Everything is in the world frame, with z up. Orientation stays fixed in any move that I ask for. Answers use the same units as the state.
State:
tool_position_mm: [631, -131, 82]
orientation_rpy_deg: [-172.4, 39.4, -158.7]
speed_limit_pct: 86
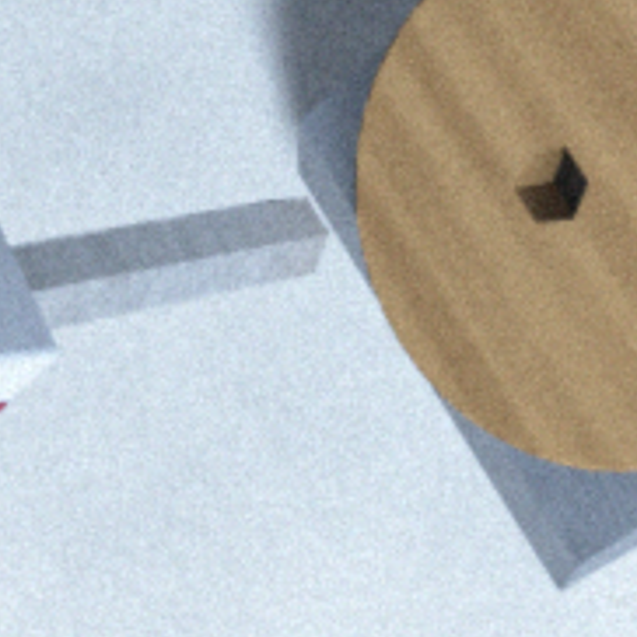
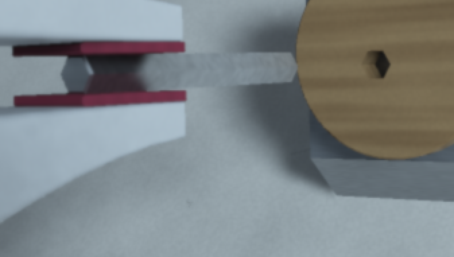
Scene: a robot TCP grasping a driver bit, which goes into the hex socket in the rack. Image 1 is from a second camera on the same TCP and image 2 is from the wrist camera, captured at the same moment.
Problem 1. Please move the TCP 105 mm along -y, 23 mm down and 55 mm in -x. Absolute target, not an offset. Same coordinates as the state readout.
[576, -236, 59]
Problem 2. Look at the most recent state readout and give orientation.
[-172.4, 39.4, -158.7]
